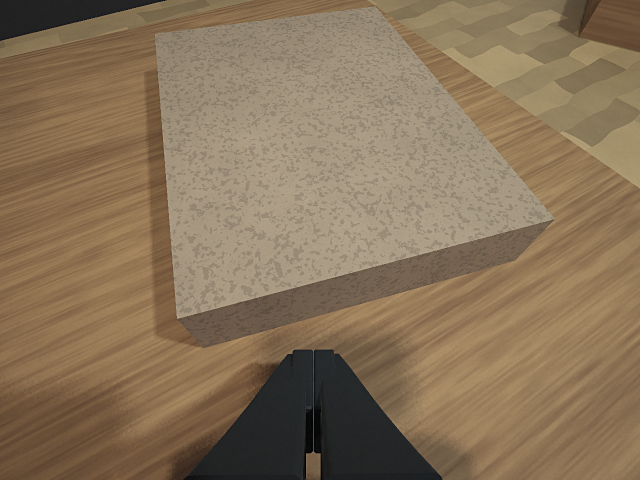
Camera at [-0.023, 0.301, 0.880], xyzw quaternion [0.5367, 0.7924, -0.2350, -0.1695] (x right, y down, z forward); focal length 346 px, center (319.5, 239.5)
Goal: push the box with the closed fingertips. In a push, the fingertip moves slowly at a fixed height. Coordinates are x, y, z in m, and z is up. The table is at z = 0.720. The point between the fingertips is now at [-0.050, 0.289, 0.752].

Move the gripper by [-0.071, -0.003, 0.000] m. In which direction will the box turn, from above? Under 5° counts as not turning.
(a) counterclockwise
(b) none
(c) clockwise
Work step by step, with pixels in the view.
The push goes from [313, 369] to [364, 219].
In the view, it goes mostly up.
The center of mass is at [312, 132]. Projected to the push's height, it's at [311, 114].
The push's line passes right of the center of mass.
Pushing up, right of the center of mass, turns it counterclockwise.
Answer: a

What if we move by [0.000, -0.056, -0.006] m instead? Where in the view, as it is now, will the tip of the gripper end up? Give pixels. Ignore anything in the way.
[184, 319]

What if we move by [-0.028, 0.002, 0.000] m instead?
[344, 303]
